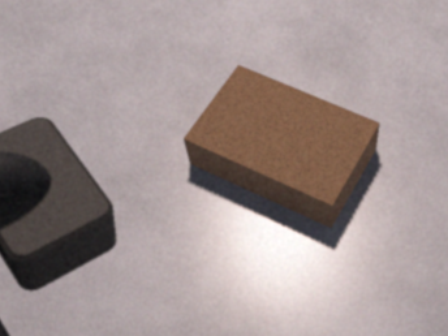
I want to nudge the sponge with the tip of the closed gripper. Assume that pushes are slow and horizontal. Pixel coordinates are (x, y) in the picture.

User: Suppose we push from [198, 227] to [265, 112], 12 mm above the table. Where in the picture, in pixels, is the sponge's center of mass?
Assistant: [283, 143]

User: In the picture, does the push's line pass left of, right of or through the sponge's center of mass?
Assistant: Left of it

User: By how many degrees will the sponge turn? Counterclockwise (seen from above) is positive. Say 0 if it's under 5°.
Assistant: -46
